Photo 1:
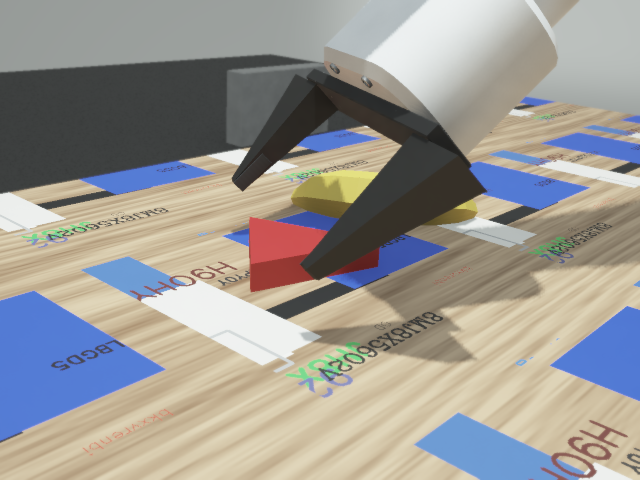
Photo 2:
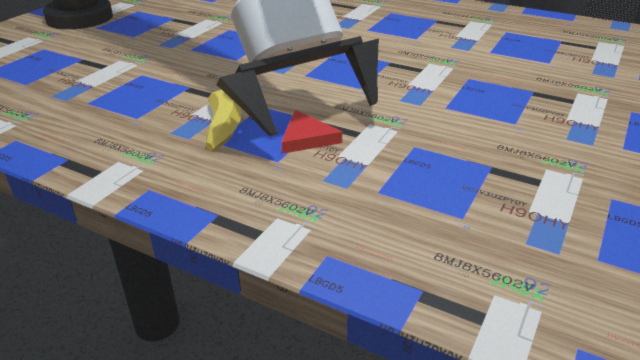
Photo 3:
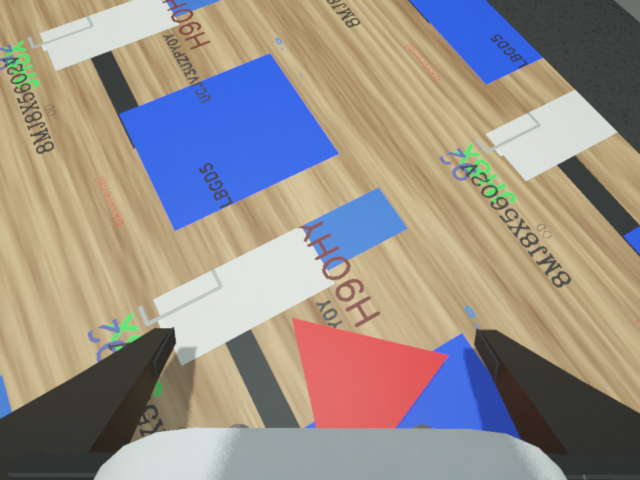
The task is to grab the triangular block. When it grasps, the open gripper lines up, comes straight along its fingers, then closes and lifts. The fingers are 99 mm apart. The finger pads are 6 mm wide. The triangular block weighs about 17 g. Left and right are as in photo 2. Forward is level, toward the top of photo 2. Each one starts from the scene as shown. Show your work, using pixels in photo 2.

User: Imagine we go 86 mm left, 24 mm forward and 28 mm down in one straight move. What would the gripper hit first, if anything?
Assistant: Path of the gripper's tip: [325, 118] to [235, 133]
Height above the table: 24 mm to -4 mm
After 46 mm, a finger hits the banana at [220, 127].
Answer: The banana

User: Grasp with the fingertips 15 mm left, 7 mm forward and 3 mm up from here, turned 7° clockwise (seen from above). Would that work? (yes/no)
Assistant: Open fingertips: [257, 123] and [358, 101]
Their height above the table: 27 mm
Way in: clear.
Between the pads: nothing. They close 18 mm to the side of it.
Answer: no

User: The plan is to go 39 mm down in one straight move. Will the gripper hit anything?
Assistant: Path of the gripper's tip: [325, 118] to [326, 155]
Height above the table: 24 mm to -14 mm
After 22 mm, a finger hits the table at [369, 127].
Answer: Yes.
